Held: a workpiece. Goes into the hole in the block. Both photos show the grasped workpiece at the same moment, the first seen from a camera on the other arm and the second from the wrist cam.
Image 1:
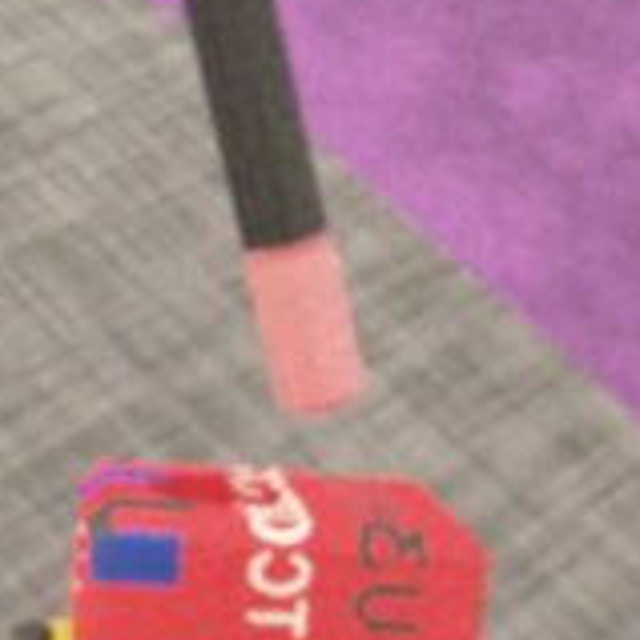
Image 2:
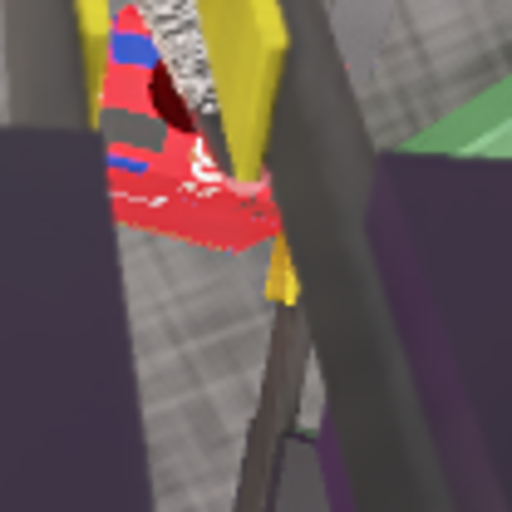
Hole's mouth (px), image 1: (216, 488)
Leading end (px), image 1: (324, 403)
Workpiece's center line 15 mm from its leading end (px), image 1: (283, 230)
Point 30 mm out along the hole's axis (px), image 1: (245, 159)
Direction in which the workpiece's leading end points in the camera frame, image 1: [0.26, 0.93, 0.27]
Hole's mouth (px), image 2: (191, 89)
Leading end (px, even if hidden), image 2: (245, 169)
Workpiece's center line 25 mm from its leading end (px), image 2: (231, 135)
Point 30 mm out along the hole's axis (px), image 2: (249, 42)
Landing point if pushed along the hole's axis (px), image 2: (225, 182)
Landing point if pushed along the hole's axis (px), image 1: (312, 524)
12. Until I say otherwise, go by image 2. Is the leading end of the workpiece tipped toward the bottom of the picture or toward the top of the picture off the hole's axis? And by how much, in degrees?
0°
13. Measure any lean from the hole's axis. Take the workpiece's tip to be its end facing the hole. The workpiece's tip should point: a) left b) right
a
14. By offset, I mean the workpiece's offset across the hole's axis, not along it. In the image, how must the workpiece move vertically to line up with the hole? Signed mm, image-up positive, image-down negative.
+12.9 mm
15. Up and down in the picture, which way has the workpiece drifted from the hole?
Down
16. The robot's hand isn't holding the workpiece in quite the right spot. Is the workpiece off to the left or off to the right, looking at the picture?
It's off to the right.
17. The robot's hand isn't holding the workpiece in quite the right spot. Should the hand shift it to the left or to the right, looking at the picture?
It should shift it to the left.
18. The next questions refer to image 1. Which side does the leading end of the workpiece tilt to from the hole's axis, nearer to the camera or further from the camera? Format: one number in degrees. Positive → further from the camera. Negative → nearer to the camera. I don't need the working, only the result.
7
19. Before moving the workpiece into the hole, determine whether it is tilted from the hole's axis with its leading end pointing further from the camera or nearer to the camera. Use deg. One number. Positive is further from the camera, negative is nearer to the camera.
7
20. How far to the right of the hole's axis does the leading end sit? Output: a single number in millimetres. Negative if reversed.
8.7
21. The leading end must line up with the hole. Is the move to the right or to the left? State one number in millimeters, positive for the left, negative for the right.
8.7
